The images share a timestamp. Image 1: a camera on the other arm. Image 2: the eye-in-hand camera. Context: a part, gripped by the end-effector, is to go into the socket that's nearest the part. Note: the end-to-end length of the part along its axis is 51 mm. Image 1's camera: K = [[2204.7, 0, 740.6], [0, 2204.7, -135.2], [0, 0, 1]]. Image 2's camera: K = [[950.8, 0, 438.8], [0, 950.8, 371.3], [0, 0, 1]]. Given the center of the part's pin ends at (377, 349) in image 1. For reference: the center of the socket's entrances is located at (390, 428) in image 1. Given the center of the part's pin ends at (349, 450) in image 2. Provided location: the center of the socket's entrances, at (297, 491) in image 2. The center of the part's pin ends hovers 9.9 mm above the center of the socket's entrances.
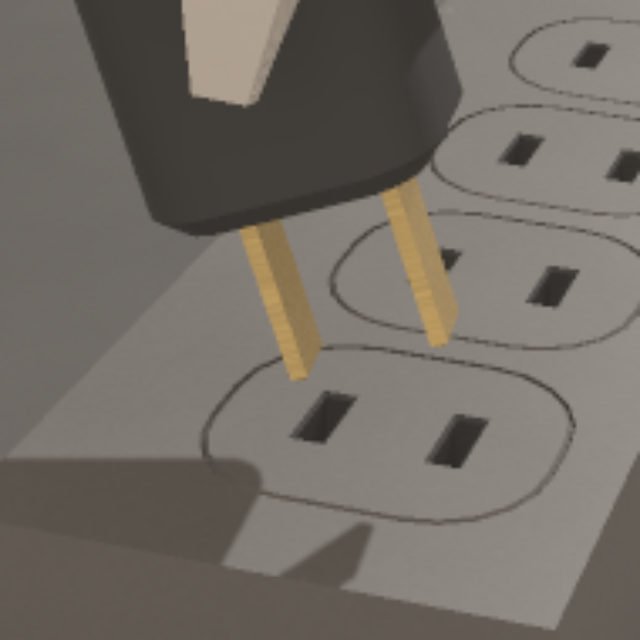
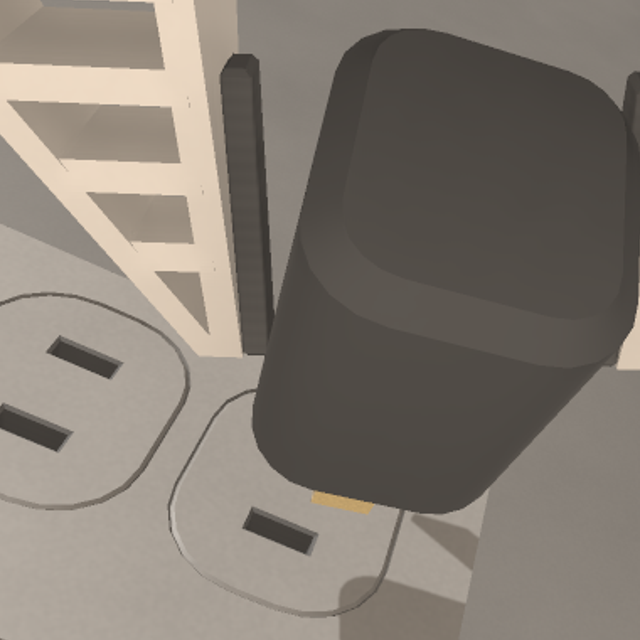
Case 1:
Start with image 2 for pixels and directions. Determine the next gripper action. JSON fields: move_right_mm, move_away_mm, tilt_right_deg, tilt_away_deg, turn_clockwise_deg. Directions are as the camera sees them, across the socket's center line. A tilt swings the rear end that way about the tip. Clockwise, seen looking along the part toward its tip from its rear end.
{"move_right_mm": -3.3, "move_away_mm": 0.0, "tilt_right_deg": 0, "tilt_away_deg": 20, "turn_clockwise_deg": 11}
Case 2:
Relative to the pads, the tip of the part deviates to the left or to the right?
Left
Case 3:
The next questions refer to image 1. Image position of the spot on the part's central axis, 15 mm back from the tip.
(325, 193)
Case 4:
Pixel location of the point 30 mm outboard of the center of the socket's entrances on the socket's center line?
(395, 124)
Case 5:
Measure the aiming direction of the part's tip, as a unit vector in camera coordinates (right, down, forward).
[0.26, 0.94, 0.21]
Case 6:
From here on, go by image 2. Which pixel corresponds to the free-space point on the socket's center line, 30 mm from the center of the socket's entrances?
(382, 307)
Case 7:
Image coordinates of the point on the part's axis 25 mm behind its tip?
(402, 345)
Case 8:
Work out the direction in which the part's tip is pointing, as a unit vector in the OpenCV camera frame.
[-0.27, 0.44, 0.86]
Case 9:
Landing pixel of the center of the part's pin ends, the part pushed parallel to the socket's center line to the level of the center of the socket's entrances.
(323, 502)
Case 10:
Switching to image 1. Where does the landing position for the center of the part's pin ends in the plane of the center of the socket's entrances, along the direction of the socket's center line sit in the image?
(376, 448)
